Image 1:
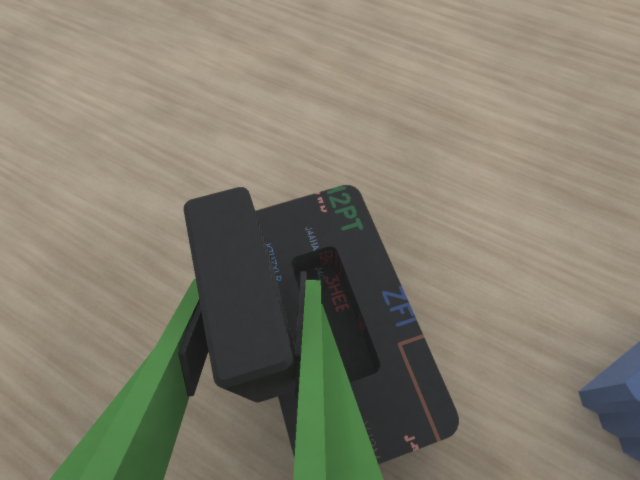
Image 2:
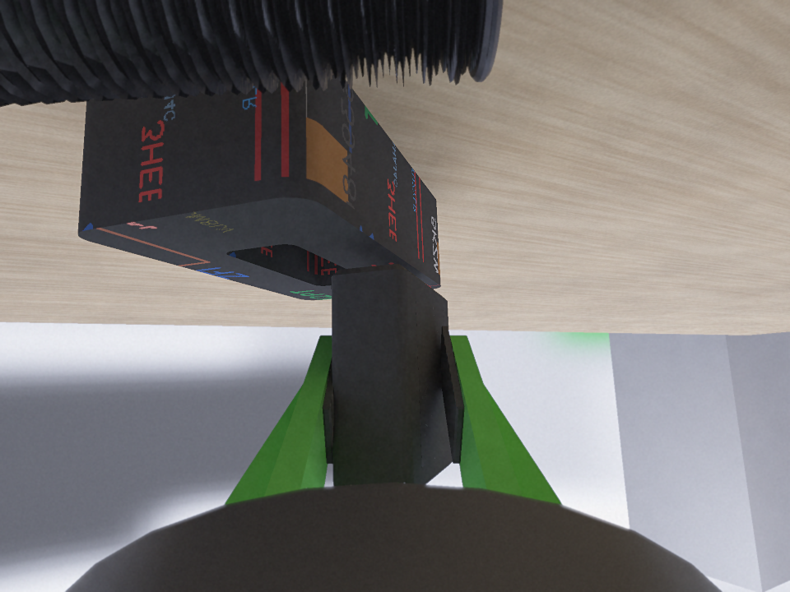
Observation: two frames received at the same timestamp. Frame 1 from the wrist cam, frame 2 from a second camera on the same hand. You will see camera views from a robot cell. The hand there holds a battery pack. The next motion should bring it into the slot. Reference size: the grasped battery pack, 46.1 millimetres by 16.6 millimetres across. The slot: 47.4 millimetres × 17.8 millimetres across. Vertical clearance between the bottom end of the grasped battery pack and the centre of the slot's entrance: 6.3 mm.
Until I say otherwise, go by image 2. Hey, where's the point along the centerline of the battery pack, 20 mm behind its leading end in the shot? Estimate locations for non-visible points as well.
(400, 366)
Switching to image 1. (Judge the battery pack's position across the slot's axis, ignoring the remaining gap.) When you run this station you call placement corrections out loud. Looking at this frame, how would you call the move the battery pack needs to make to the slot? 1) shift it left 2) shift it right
2
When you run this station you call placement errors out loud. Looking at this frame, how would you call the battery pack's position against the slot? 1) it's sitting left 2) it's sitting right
1
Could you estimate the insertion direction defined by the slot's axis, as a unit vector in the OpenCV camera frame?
[0.03, 0.44, 0.90]
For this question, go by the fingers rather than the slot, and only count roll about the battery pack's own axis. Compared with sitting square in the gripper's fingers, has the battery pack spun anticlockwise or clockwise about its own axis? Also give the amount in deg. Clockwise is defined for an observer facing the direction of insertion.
17 degrees anticlockwise
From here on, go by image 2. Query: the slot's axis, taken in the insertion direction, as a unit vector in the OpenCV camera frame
[-0.04, -0.99, 0.16]
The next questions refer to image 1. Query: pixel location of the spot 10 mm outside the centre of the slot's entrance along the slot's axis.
(333, 302)
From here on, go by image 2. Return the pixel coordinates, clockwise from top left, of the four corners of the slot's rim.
(220, 252), (291, 242), (372, 281), (319, 286)
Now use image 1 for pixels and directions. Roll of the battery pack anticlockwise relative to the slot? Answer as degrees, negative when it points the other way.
-1
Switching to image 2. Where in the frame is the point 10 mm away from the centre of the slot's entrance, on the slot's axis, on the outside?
(308, 307)
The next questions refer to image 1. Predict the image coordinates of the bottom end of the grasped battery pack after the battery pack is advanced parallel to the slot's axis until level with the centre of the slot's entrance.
(264, 328)
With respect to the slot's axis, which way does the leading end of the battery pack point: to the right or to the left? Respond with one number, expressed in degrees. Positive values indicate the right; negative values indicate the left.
0
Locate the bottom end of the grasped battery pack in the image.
(262, 323)
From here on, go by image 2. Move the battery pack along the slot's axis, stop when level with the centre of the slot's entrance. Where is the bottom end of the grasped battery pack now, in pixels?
(396, 260)
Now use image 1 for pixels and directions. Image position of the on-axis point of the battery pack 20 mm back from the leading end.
(251, 306)
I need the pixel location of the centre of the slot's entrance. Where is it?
(333, 311)
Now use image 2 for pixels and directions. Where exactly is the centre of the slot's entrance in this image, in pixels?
(307, 268)
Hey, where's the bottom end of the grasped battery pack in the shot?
(397, 285)
